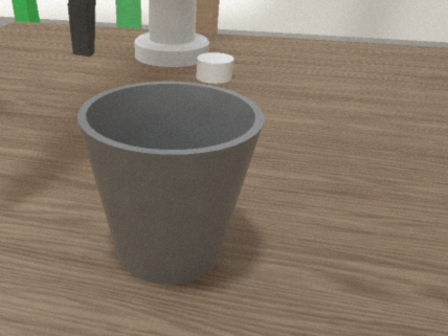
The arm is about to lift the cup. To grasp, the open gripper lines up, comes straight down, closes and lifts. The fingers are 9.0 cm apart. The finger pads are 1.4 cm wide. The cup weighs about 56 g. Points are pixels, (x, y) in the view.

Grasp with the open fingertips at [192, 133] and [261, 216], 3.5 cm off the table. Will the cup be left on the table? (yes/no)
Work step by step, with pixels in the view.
Way in: clear.
The fingers overlap it by 4.1 cm from their tips.
They meet a corner or a slope.
That's too steep for friction to hold.
Answer: yes
